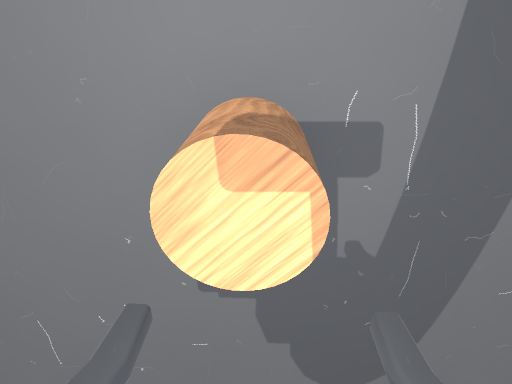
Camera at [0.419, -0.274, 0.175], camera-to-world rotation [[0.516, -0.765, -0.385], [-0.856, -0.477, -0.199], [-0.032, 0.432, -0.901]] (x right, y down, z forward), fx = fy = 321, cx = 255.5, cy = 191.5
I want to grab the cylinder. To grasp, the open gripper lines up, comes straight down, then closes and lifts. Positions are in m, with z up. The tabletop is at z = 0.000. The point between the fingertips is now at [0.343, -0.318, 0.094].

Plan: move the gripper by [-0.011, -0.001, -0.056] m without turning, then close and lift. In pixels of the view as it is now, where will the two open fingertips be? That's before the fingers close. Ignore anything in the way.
[179, 244] and [326, 249]

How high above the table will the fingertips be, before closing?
0.038 m

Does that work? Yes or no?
No
